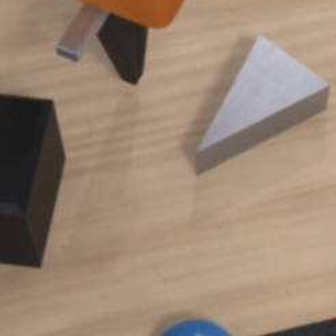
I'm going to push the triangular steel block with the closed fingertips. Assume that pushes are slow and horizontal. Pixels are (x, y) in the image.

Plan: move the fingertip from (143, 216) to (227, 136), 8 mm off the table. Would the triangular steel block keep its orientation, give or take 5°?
Yes
